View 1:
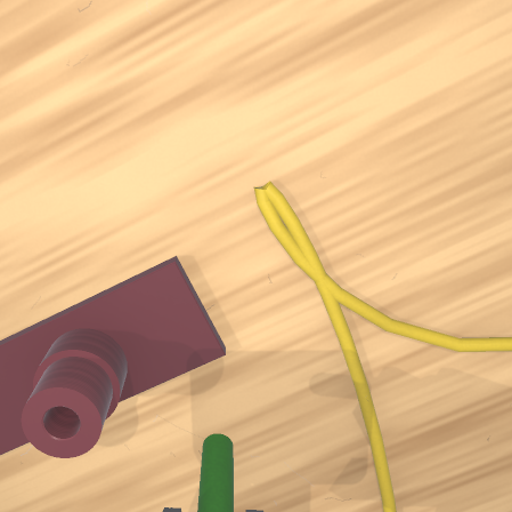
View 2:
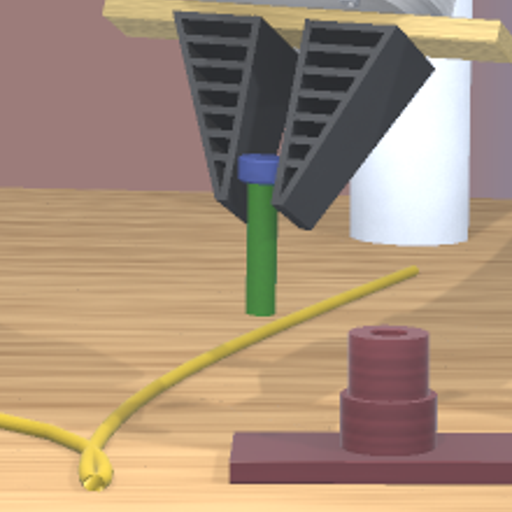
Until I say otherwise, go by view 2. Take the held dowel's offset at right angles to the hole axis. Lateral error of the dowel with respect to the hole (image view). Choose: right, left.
Left
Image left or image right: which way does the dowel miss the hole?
Image left
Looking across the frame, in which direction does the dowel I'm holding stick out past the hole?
To the left.
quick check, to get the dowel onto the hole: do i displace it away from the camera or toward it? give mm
toward the camera, 22 mm
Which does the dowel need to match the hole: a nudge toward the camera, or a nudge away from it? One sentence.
It needs a nudge toward the camera.
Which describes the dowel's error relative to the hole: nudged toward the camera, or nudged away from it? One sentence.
It's nudged away from the camera.
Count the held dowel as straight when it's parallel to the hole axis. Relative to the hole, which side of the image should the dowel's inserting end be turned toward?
Right
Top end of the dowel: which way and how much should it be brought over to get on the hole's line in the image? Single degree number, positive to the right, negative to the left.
-2°
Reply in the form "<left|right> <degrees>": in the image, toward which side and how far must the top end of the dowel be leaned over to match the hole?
left 2
